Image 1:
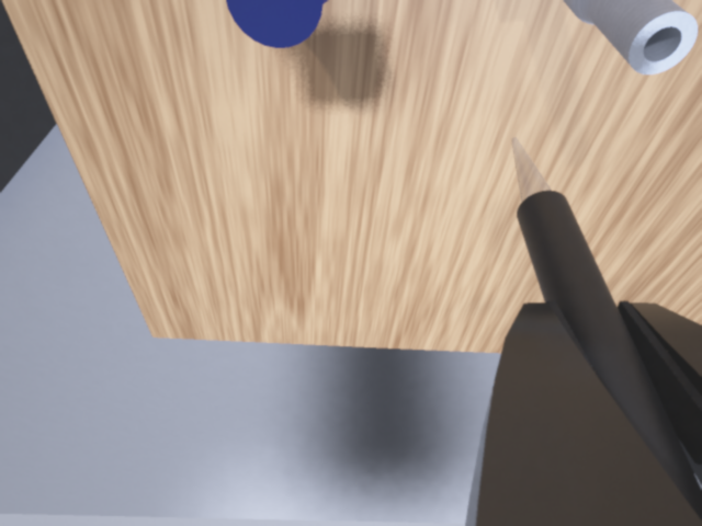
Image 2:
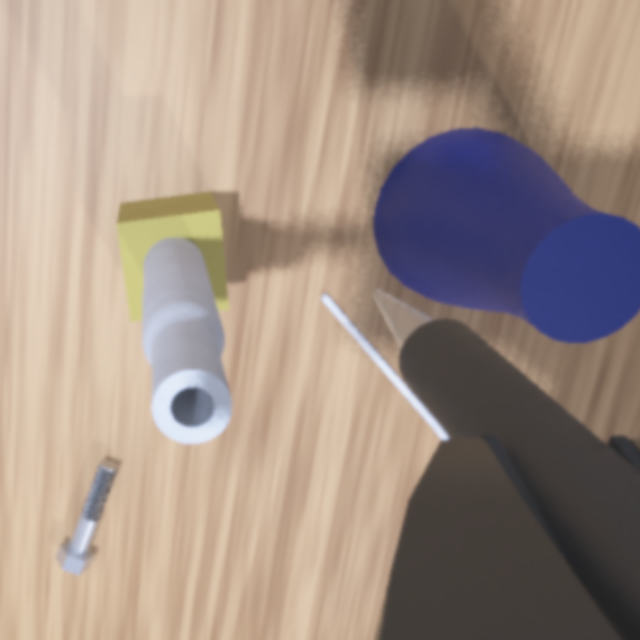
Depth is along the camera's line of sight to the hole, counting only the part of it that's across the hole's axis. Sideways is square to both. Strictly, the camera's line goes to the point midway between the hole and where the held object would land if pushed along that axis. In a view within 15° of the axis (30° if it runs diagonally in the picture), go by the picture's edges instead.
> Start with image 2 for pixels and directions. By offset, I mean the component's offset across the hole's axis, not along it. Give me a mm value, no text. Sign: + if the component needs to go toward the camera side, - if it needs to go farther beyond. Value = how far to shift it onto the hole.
-7.2
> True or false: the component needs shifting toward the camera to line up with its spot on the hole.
False
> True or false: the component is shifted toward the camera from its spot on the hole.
True
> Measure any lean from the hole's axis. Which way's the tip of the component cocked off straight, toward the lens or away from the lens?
Toward
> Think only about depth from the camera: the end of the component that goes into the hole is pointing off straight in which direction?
Toward the camera
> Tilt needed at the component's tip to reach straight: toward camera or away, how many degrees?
Away, 2°
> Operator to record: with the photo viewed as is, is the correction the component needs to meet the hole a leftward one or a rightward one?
Leftward
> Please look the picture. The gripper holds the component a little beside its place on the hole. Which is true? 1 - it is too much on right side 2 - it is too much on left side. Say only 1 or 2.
1
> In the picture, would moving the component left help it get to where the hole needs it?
Yes
